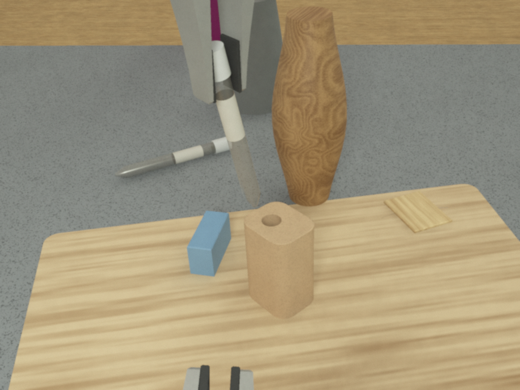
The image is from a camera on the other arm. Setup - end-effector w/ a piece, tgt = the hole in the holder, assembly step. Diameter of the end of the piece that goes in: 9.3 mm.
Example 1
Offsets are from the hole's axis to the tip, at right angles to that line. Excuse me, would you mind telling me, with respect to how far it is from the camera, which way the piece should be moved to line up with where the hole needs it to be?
Nearer the camera
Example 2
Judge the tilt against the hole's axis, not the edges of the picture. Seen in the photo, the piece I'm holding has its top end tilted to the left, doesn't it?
Yes
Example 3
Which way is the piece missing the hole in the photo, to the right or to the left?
It's missing it to the left.
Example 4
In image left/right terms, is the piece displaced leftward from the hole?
Yes
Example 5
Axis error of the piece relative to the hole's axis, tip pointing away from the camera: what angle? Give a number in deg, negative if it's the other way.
7
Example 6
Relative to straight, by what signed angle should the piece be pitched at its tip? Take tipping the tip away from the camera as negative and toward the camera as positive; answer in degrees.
+7°
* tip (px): x=255, y=205
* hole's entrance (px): x=271, y=220
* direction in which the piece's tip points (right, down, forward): [0.19, 0.73, 0.65]
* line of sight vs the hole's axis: 53°
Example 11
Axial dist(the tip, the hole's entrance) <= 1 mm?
no
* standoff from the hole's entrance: 7.3 mm
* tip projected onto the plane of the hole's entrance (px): x=255, y=216
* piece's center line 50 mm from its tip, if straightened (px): x=250, y=123
